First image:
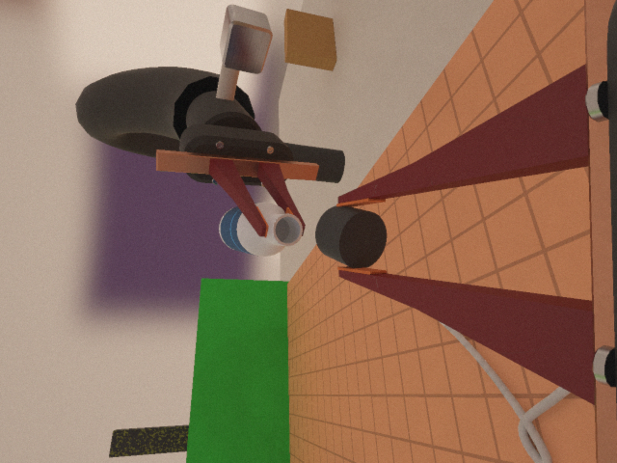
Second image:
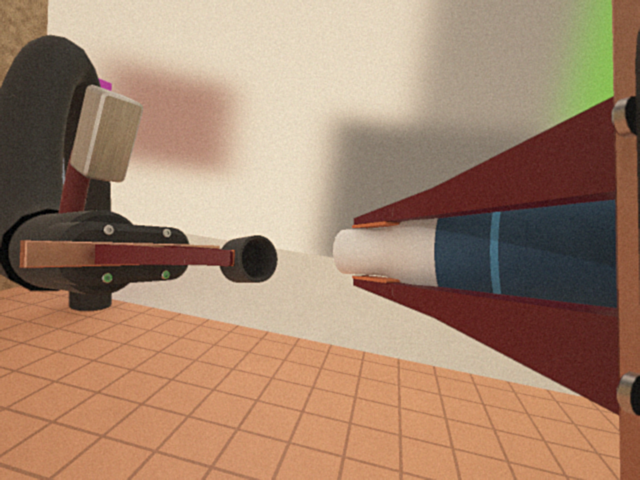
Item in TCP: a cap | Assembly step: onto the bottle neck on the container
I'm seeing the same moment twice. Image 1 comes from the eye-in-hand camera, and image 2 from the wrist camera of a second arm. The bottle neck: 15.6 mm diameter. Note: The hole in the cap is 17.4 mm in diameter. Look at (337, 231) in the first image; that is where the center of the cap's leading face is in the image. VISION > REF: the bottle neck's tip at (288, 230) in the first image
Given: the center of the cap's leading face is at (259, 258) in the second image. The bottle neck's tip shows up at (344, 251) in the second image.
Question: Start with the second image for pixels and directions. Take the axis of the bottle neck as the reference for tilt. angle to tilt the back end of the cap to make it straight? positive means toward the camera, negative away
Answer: +10°
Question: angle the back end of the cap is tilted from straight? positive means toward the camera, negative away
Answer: -10°
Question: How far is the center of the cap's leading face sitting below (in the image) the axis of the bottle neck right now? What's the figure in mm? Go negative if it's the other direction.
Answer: 3.2
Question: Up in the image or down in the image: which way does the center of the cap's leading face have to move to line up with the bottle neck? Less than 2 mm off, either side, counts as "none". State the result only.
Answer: Up
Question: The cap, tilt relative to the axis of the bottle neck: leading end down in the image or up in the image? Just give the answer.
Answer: Up
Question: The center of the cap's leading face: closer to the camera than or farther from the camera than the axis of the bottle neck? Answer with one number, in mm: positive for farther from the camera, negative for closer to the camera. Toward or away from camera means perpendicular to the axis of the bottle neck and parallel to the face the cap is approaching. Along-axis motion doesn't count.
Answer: 0.2
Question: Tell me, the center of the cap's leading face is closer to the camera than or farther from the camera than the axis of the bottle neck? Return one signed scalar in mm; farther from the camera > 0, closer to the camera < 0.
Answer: 0.2
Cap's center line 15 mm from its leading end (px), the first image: (362, 240)
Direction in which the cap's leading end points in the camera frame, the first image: [-0.49, -0.19, 0.85]
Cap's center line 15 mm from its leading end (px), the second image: (239, 260)
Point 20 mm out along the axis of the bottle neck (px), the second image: (300, 251)
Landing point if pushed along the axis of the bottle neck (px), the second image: (344, 260)
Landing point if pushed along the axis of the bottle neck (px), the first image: (294, 230)
